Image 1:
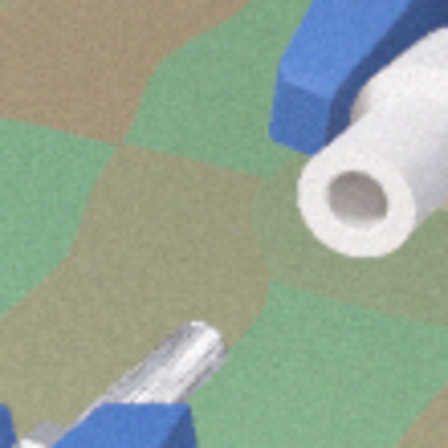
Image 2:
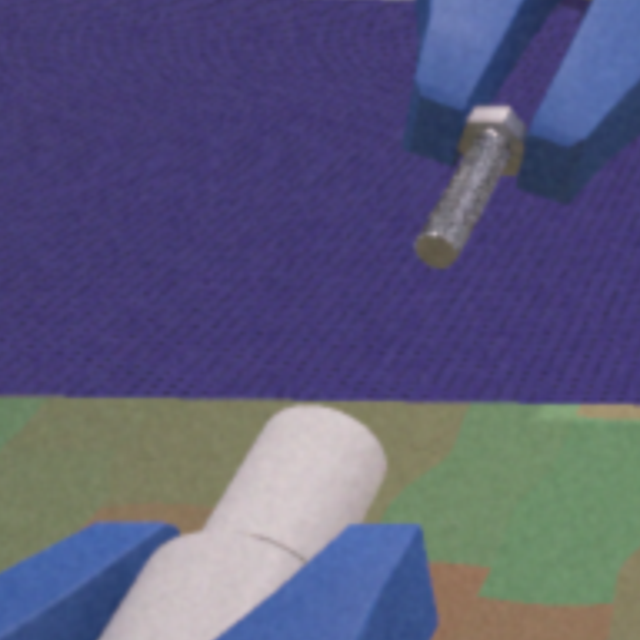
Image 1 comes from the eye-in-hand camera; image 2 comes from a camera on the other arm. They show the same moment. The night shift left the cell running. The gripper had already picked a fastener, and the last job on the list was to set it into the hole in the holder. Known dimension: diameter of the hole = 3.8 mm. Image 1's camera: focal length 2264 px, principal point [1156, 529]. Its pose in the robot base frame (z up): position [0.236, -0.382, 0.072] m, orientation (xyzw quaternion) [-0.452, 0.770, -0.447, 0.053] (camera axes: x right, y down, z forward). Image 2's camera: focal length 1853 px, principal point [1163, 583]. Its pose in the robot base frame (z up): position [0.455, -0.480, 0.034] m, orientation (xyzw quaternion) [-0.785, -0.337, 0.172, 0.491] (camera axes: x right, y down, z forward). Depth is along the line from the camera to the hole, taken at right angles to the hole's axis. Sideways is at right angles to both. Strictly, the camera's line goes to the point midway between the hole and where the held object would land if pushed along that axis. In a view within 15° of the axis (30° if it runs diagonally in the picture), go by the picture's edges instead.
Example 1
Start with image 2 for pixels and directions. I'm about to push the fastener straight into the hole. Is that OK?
Yes. It's lined up and straight, so push it straight in.
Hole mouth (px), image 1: [356, 202]
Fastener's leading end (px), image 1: [200, 347]
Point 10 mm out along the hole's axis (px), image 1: [300, 254]
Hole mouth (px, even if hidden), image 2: [324, 454]
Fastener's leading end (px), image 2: [435, 251]
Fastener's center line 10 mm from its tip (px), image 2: [471, 185]
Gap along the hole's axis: 2.50 cm
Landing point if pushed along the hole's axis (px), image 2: [324, 454]
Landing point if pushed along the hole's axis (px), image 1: [356, 202]
